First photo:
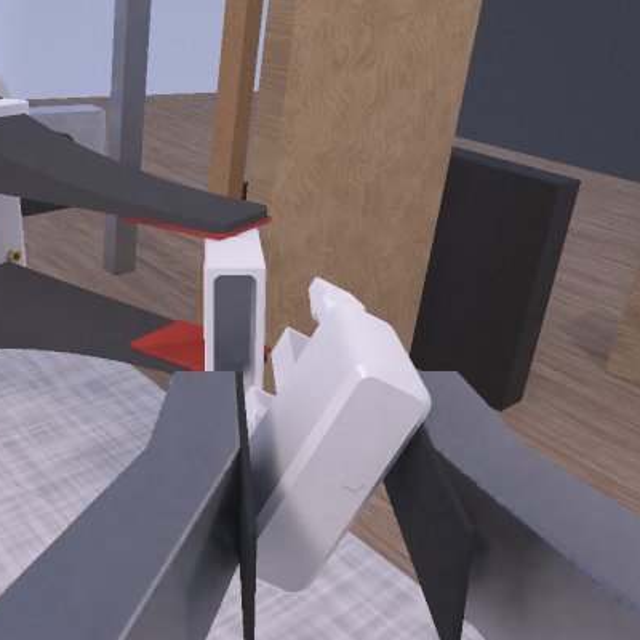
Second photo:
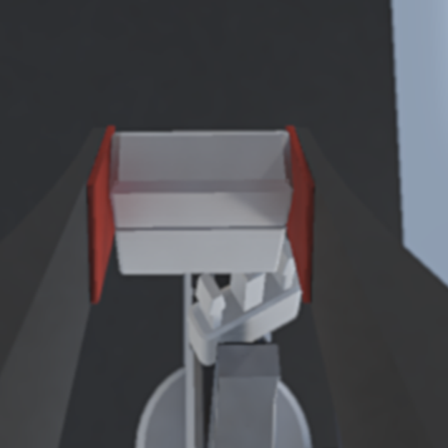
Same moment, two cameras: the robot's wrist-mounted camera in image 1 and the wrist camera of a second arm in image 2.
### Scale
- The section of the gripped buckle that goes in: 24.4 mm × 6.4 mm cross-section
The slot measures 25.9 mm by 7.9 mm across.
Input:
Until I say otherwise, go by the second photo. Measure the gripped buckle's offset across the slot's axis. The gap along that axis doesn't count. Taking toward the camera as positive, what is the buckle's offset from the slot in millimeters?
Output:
-10 mm
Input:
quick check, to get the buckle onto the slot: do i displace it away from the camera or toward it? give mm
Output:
toward the camera, 10 mm
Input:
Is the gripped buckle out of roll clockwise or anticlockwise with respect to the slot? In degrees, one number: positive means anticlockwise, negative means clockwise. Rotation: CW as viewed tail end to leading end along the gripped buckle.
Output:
-27
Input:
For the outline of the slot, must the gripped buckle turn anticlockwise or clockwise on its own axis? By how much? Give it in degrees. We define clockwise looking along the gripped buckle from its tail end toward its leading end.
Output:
27° anticlockwise
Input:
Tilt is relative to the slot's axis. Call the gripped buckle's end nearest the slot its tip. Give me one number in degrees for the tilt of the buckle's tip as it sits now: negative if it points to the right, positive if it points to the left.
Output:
+2°
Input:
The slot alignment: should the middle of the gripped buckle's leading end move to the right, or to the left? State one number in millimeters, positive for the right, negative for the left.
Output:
-11
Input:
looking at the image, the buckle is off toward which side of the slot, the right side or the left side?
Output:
the right side
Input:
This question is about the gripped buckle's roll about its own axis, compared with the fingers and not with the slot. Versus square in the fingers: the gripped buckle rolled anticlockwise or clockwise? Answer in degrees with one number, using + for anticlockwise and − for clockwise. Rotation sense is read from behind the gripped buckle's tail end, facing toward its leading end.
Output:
-28
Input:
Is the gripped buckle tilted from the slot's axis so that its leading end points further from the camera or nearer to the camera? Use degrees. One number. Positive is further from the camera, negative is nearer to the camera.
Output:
1
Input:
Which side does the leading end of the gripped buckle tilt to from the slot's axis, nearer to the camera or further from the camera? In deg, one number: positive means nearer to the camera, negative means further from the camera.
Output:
-1
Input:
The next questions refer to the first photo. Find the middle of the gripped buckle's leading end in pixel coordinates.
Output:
(297, 348)
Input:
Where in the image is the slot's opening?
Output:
(234, 339)
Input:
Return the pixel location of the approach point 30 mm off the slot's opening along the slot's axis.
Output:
(240, 423)
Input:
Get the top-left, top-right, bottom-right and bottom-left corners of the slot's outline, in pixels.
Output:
(213, 274), (257, 274), (254, 401), (213, 401)
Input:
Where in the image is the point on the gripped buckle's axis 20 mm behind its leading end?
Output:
(312, 414)
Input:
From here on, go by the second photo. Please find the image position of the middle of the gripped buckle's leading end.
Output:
(248, 265)
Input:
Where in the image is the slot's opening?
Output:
(198, 245)
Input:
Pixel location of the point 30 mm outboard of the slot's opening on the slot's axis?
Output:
(196, 305)
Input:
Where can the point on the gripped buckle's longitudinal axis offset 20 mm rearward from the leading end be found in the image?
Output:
(245, 301)
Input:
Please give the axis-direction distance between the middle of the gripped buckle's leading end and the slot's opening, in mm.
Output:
28
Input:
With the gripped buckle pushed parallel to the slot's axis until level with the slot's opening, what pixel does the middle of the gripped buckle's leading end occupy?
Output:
(257, 205)
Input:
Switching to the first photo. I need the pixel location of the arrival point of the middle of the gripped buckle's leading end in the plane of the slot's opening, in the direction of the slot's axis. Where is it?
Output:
(280, 281)
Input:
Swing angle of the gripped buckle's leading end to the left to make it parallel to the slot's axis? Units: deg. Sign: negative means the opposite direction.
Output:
1
